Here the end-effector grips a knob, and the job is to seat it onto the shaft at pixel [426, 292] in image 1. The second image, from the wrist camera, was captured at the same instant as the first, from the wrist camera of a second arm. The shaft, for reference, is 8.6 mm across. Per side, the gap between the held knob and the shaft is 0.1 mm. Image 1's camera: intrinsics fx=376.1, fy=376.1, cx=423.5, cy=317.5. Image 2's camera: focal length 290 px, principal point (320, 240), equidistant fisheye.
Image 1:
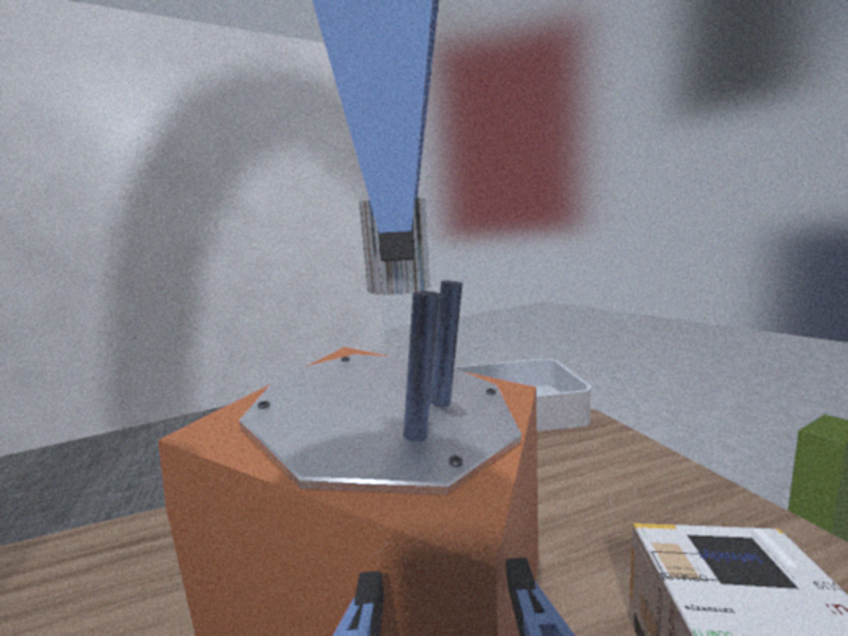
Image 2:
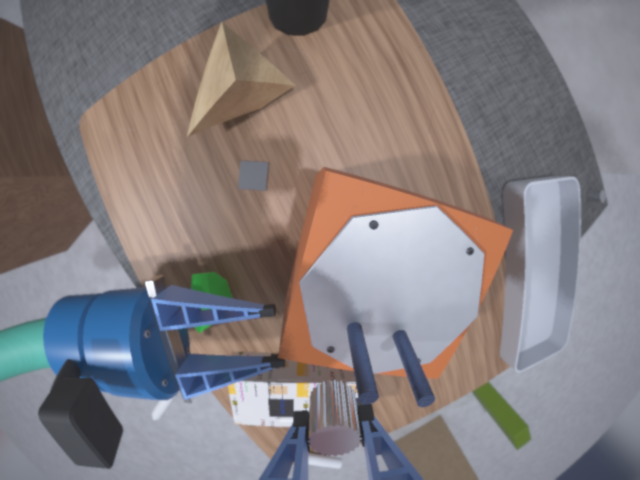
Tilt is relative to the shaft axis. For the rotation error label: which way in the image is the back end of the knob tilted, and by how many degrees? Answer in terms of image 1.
Left, 8°
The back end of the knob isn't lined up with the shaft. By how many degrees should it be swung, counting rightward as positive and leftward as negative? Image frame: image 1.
+8°
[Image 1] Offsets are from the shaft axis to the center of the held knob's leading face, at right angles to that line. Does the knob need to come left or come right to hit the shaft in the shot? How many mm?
Right, 8.0 mm
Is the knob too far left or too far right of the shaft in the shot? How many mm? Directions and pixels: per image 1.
Left, 8.0 mm
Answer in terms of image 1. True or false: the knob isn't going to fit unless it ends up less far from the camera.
False
